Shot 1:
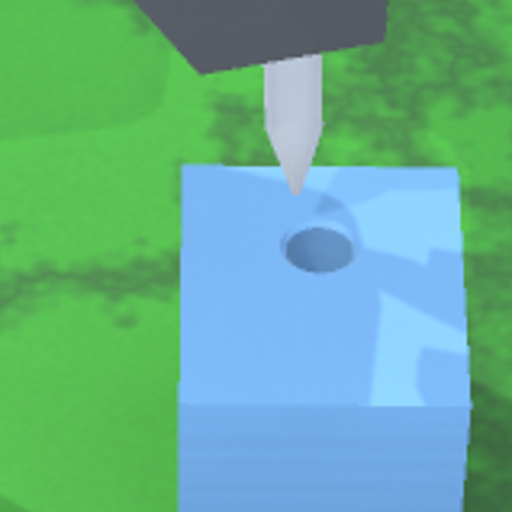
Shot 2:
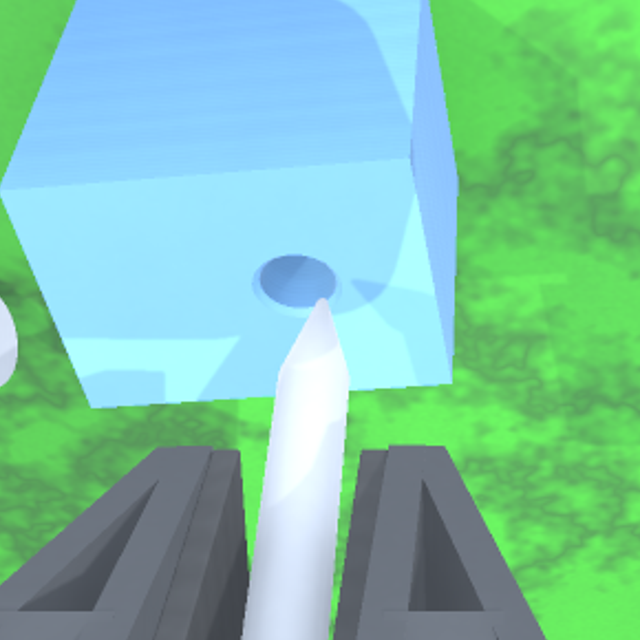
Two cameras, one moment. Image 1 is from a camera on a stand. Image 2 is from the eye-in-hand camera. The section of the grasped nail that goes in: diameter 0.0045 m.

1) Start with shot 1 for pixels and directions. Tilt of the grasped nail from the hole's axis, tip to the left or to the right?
Right

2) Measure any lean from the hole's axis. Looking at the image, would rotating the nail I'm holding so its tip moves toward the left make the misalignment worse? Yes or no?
No

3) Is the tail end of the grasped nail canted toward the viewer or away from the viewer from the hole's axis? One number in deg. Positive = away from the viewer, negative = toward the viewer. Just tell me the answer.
1

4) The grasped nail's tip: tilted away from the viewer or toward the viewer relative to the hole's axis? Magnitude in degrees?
Toward, 1 deg

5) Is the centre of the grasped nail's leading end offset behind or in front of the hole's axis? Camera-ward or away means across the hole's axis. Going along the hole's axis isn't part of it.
Behind

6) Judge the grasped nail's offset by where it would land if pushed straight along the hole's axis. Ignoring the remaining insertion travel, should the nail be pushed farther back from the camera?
No.

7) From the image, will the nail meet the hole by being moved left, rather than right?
No

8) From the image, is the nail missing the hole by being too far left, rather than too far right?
Yes
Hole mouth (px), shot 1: (319, 246)
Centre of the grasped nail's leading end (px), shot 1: (296, 192)
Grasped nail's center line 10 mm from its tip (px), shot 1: (293, 93)
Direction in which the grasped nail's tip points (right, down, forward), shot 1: [0.03, 0.62, 0.78]
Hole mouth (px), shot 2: (297, 286)
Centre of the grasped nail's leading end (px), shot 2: (322, 301)
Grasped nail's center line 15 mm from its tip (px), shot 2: (302, 485)
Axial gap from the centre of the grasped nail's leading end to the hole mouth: 3.4 mm
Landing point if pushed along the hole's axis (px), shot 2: (327, 264)
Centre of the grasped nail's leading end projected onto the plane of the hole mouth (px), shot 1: (295, 224)

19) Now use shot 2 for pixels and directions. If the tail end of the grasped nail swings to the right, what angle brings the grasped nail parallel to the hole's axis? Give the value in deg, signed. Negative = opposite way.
-1

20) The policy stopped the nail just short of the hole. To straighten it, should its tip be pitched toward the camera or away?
Its tip should be pitched toward the camera.

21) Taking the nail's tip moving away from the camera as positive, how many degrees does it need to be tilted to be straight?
-3°
